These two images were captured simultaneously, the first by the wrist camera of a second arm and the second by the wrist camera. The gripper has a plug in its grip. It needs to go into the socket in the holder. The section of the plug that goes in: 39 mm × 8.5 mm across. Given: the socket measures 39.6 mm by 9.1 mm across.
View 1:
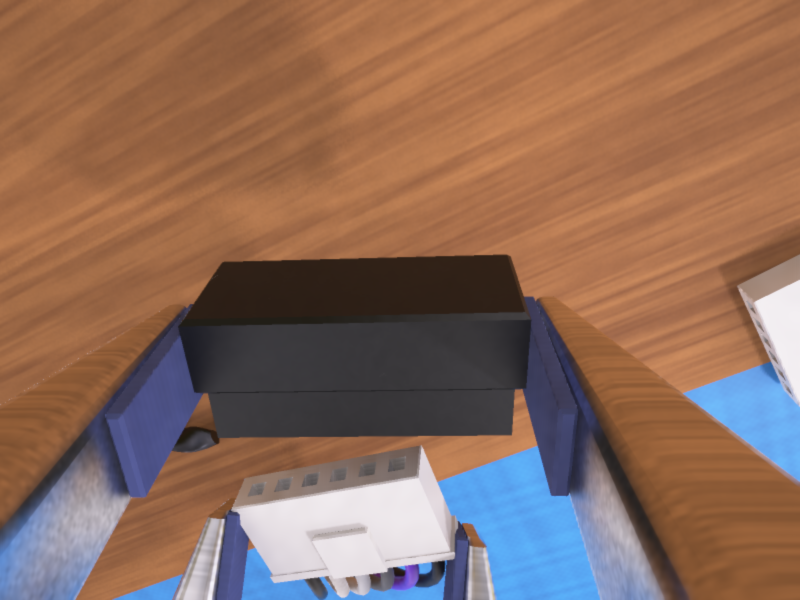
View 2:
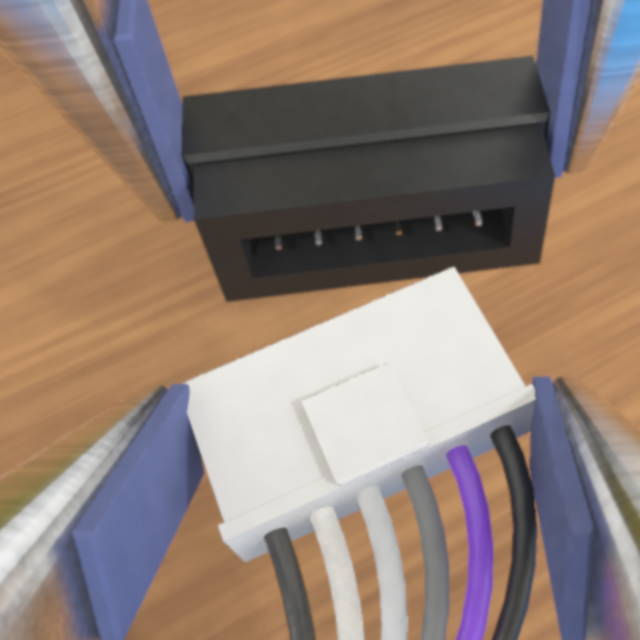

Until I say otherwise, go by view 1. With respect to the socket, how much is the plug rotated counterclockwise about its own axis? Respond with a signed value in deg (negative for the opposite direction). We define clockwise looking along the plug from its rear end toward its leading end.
4
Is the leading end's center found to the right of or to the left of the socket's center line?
left
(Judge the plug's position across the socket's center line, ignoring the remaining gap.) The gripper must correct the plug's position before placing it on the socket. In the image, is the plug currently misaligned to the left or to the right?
To the left
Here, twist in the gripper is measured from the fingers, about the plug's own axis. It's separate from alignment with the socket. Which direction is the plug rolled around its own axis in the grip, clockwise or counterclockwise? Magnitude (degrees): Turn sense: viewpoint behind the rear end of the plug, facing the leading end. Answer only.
3° counterclockwise
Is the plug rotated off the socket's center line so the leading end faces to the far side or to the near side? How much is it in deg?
3° to the far side
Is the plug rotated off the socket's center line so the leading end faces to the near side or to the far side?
far side
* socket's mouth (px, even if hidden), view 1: [367, 401]
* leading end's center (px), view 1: [324, 477]
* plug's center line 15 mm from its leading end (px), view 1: [352, 528]
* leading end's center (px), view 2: [324, 340]
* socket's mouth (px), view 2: [380, 243]
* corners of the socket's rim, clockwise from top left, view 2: [239, 239], [515, 206], [510, 247], [252, 278]
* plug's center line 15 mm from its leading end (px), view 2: [366, 431]
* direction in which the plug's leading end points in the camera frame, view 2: [-0.40, -0.78, 0.48]
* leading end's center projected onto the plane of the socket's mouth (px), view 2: [315, 243]
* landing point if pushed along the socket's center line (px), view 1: [315, 407]
